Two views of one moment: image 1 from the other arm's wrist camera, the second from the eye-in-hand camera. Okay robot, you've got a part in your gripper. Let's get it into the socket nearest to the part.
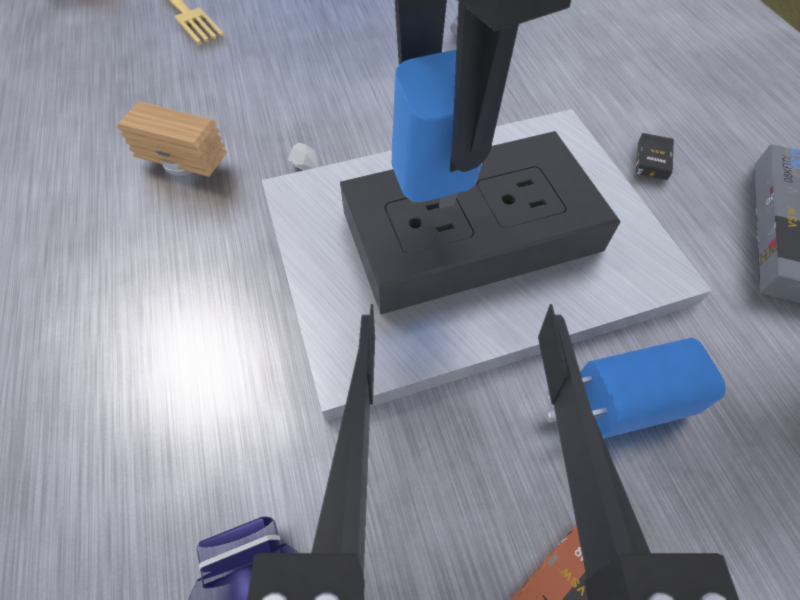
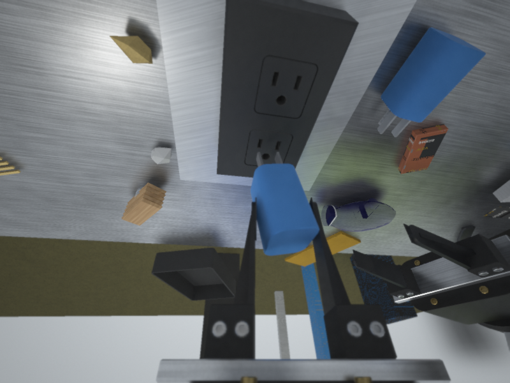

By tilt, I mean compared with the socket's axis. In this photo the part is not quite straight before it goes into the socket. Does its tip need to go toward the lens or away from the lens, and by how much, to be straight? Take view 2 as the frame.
Away from the lens, 3°
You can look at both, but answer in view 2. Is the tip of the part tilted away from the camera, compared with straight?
No
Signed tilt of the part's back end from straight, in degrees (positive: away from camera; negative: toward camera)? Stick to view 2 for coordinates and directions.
+3°
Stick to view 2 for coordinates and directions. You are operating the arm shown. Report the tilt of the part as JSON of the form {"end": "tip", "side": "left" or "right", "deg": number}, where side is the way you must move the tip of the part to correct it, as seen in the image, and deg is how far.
{"end": "tip", "side": "right", "deg": 8}
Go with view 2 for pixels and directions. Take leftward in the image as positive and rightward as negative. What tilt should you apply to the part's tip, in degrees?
-8°
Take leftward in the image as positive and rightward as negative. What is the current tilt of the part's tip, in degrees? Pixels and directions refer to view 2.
8°
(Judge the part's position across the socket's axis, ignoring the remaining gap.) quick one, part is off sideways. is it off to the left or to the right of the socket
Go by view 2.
to the left
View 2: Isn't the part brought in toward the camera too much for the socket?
Yes
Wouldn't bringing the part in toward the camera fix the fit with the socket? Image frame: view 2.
No
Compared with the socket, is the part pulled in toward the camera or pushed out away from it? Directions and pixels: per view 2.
Pulled in
